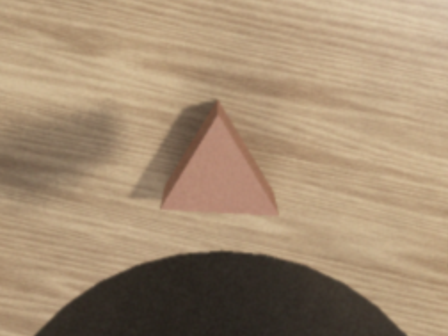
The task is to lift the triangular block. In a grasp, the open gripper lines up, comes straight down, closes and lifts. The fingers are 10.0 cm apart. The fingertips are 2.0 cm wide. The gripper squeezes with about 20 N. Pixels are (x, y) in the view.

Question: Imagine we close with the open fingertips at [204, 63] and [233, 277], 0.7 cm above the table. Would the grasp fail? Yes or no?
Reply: No
